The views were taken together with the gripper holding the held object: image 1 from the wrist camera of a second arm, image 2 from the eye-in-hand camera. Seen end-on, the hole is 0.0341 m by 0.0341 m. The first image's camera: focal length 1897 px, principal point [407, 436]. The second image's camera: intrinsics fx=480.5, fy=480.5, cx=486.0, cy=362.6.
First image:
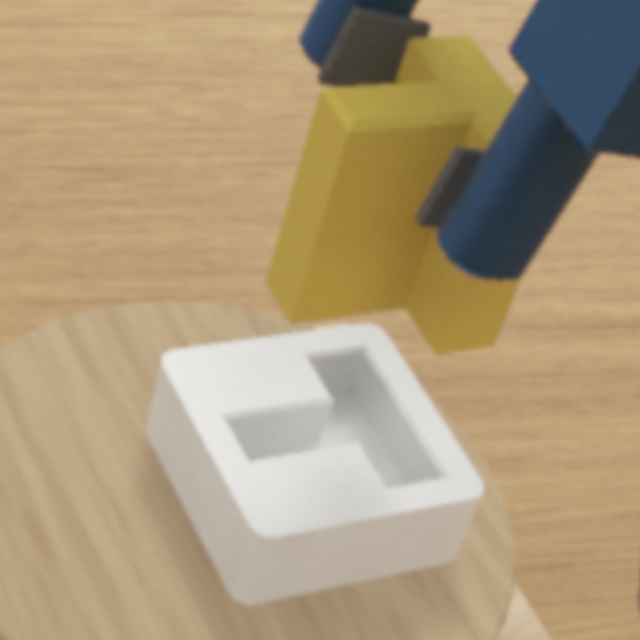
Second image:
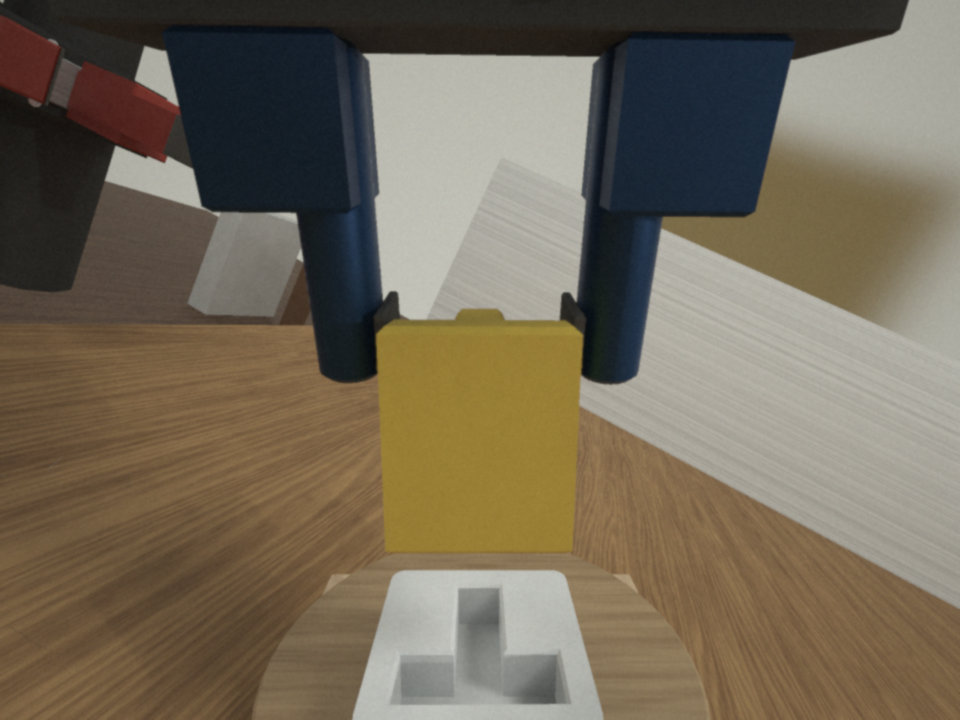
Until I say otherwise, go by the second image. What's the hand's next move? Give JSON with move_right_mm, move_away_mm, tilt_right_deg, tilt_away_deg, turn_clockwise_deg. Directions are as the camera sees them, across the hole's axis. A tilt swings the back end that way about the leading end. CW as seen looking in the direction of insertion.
{"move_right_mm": 0.0, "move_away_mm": -0.1, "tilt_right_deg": 0, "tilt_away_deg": 0, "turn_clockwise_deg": 0}
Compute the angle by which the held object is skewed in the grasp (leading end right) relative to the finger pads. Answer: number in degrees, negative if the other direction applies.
0
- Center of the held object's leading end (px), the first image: [363, 297]
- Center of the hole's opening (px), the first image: [322, 423]
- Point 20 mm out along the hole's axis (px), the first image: [349, 343]
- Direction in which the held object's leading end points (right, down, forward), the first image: [-0.27, 0.70, 0.67]
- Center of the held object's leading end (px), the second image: [479, 510]
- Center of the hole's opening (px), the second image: [478, 634]
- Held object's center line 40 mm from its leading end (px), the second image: [479, 324]
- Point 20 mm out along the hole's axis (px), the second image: [479, 555]
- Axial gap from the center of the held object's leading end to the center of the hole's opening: 31 mm
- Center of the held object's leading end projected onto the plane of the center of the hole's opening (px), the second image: [478, 634]
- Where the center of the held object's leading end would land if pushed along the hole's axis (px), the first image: [322, 423]
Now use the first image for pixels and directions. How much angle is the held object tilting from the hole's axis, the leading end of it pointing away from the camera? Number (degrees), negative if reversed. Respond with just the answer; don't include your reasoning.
0
